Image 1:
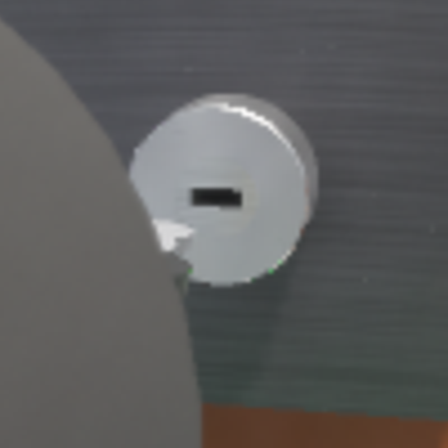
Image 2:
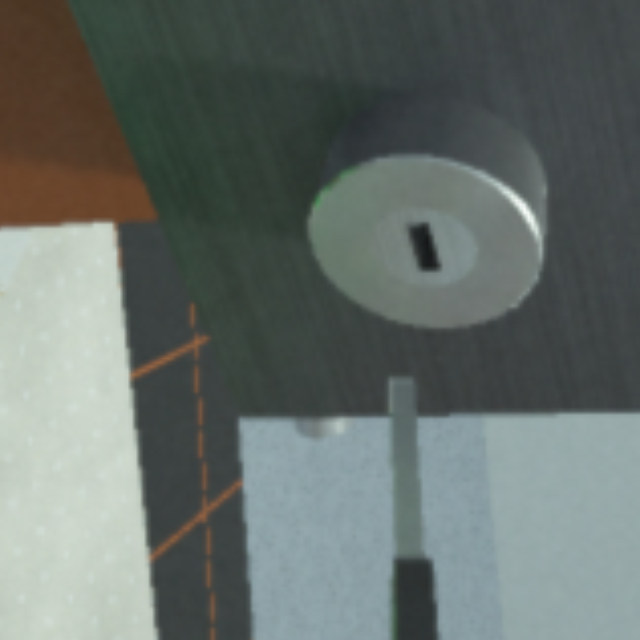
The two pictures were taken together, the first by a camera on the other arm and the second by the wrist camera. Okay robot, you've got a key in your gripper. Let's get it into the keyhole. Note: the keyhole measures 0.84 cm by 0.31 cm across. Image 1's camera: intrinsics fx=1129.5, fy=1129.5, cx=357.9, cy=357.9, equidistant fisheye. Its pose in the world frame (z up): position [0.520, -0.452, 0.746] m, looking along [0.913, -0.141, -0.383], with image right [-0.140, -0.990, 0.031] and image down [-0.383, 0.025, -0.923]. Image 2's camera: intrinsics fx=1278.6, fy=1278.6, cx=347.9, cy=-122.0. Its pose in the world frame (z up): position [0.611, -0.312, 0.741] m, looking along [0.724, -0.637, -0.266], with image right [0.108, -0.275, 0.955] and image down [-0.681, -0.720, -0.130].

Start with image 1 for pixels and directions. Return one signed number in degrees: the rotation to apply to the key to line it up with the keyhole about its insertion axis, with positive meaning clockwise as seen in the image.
-14

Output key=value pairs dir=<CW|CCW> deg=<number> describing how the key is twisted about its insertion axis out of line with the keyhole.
dir=CW deg=14

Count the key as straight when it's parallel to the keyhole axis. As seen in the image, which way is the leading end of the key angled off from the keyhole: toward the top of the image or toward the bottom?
bottom

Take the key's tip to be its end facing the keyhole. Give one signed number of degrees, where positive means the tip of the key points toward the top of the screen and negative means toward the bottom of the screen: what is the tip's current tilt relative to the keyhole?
-10

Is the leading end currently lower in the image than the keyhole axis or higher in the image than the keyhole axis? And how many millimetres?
0.0 mm

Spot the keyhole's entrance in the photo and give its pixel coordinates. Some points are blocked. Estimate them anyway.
(215, 197)

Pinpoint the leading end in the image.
(182, 234)

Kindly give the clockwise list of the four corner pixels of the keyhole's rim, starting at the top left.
(190, 187), (240, 189), (240, 208), (191, 205)

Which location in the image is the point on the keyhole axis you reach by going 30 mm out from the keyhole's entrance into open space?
(169, 251)

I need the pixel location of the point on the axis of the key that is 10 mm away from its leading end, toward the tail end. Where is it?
(164, 242)

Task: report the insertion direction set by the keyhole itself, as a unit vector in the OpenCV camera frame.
[0.10, -0.38, 0.92]

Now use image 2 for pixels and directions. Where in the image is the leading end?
(401, 386)

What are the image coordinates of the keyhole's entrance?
(423, 247)

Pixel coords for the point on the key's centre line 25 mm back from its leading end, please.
(410, 590)

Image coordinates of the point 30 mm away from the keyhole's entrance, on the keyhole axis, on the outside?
(391, 447)

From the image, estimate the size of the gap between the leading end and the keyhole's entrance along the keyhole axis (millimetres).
21.9 mm

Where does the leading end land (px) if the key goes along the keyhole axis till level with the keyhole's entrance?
(423, 247)

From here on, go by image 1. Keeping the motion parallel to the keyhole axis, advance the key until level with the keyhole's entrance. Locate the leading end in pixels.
(215, 197)
